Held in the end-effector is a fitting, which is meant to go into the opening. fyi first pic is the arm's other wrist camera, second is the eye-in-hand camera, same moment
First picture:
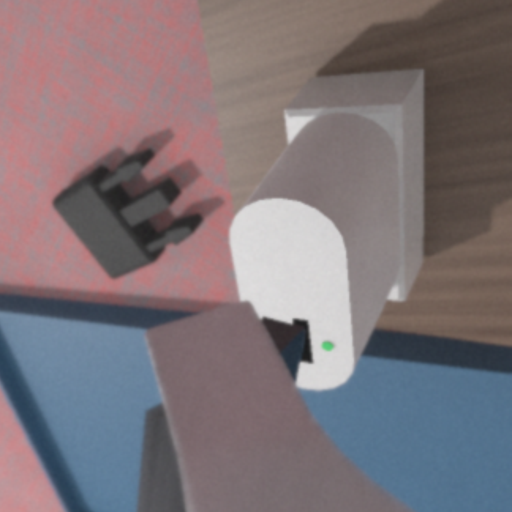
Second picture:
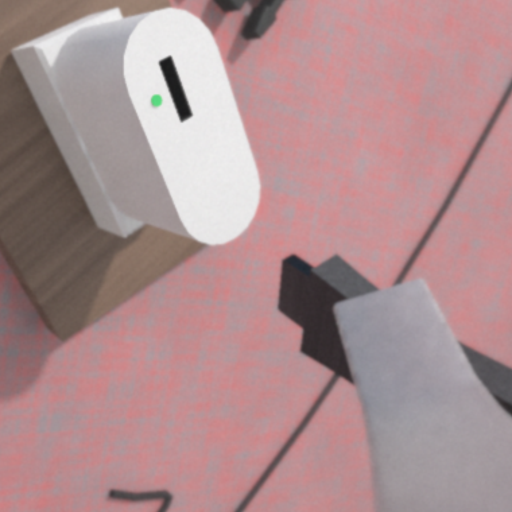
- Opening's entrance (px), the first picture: (303, 341)
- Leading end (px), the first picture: (292, 360)
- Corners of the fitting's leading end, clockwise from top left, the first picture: (290, 325), (306, 330), (294, 394), (278, 389)
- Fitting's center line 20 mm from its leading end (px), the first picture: (224, 427)
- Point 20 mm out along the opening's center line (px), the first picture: (260, 419)
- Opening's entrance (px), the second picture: (176, 89)
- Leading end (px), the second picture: (284, 282)
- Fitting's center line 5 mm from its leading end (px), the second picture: (310, 300)
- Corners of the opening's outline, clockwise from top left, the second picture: (159, 62), (170, 56), (192, 115), (181, 121)
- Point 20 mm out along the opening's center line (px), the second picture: (250, 88)
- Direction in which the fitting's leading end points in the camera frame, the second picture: [-0.65, -0.52, 0.56]
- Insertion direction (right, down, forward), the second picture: [-0.58, -0.26, 0.78]
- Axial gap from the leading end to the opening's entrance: 29.1 mm
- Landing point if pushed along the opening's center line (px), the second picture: (177, 243)
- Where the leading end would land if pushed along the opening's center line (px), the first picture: (362, 234)

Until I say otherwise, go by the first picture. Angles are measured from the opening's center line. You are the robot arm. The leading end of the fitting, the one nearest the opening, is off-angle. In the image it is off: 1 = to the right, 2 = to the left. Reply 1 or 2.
1

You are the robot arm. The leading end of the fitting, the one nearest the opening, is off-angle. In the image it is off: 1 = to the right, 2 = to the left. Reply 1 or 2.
1

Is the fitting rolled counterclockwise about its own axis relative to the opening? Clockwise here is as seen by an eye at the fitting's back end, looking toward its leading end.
No

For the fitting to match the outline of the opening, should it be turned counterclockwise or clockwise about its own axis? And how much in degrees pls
8 degrees counterclockwise

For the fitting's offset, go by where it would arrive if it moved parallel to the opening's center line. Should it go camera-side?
No.

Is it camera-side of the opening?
Yes.

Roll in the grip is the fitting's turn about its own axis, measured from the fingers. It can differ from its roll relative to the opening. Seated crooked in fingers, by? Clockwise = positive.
+11°

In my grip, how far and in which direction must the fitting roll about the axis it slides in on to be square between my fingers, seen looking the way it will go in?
11° counterclockwise

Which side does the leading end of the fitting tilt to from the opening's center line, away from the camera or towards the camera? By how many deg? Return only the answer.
19 degrees away

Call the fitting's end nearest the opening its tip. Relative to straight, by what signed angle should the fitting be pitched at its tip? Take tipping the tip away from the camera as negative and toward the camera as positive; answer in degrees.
+19°

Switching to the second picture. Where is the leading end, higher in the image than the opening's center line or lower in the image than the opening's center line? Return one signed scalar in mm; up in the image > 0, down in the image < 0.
-25.7

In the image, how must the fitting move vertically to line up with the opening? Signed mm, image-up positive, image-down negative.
+25.7 mm
